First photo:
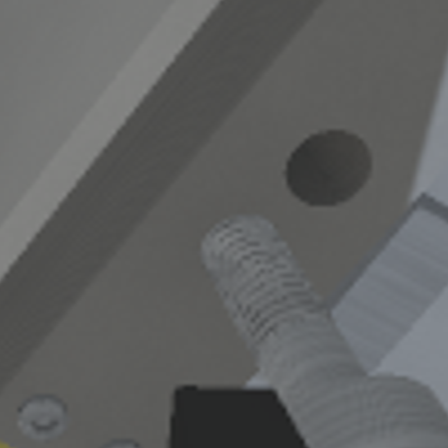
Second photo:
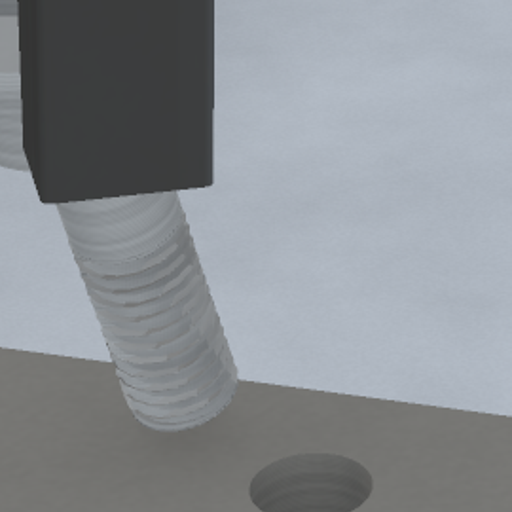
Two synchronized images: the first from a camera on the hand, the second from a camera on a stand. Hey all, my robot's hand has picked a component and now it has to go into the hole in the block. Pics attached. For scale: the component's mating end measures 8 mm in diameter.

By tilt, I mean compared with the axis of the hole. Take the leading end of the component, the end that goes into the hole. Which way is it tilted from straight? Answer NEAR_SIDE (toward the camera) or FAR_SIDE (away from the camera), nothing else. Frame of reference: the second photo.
FAR_SIDE
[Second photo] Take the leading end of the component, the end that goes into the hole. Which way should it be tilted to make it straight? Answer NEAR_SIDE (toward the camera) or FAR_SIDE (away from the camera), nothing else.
NEAR_SIDE
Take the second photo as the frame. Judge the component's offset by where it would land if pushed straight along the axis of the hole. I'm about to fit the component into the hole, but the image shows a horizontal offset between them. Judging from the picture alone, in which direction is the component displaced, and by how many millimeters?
Left, 8.2 mm.
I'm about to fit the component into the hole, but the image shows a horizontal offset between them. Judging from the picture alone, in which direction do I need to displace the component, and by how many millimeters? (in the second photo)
Right, 8.2 mm.
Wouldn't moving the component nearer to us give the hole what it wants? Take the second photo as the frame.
Yes
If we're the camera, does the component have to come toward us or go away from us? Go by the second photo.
toward us
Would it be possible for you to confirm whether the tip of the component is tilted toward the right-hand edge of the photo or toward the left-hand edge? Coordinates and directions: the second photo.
It is tilted toward the right-hand edge.
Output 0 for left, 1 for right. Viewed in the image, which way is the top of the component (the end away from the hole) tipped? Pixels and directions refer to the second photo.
0
